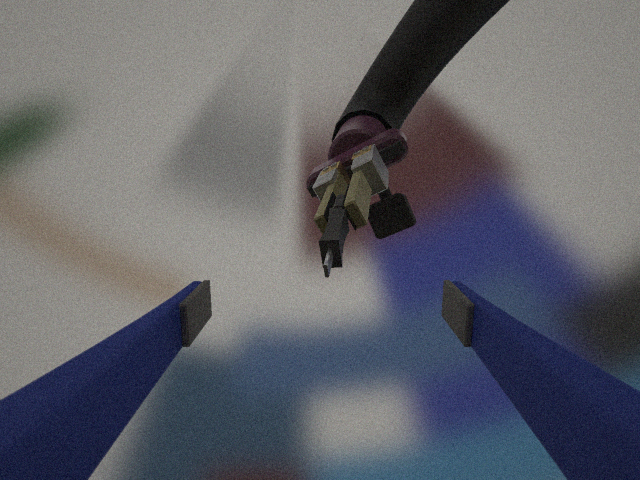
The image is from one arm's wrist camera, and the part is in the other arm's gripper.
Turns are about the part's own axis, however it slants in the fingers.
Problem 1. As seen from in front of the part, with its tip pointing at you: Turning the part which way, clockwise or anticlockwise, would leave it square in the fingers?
Anticlockwise

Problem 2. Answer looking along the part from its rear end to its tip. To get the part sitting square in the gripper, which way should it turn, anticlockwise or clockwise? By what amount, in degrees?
Clockwise, 22 deg
